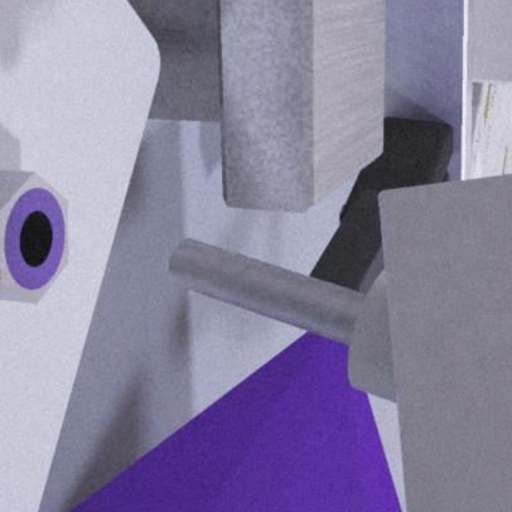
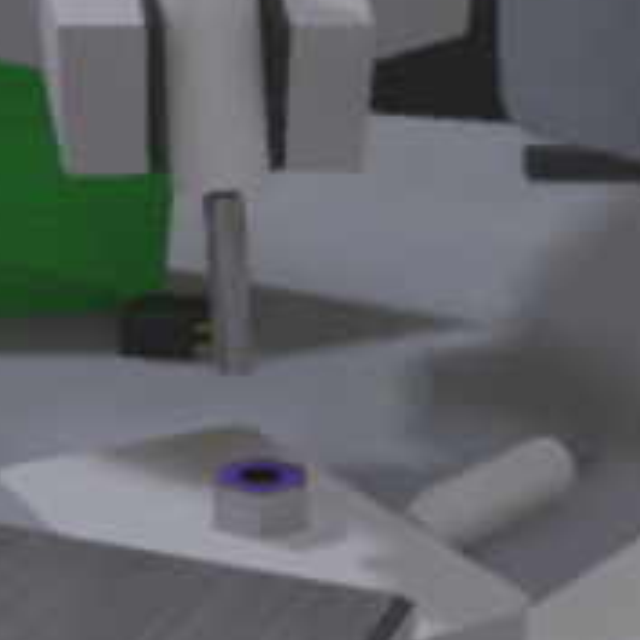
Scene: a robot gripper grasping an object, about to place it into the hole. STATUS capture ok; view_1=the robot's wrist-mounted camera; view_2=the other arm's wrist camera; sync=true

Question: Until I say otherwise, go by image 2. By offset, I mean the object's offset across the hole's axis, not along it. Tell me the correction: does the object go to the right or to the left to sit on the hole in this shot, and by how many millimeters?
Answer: To the right, 2.4 millimeters

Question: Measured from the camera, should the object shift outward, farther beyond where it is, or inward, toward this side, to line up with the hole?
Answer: Outward

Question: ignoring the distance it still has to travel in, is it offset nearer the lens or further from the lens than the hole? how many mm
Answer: nearer the lens, 1.8 mm

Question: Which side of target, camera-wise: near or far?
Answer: Near.

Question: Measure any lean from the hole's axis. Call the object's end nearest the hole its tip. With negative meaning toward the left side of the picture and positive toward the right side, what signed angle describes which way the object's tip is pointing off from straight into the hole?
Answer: +4°

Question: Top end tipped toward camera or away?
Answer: away

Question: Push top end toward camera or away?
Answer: toward
